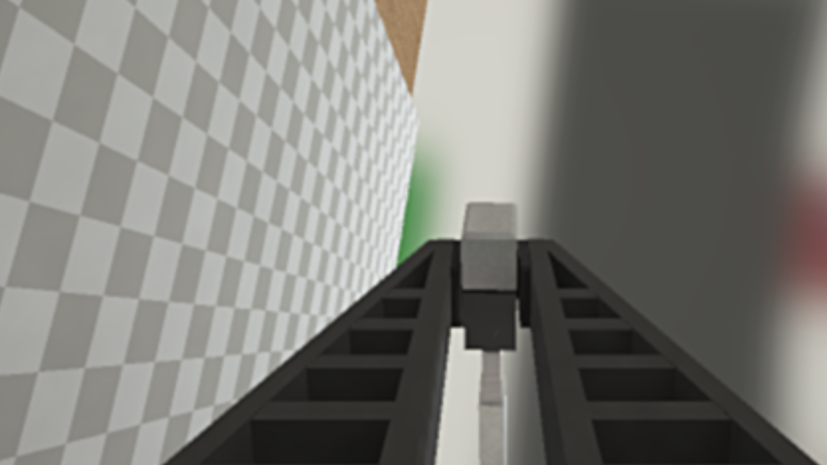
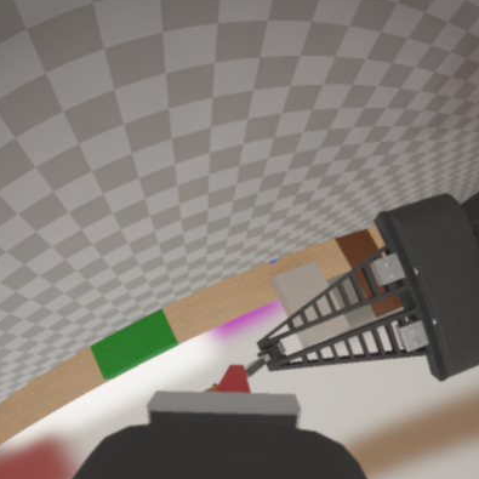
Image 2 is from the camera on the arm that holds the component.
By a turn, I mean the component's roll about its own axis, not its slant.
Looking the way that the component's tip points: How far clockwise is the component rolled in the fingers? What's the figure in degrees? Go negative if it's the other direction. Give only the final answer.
-30
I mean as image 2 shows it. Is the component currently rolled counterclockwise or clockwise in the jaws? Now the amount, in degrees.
Counterclockwise, 30 degrees
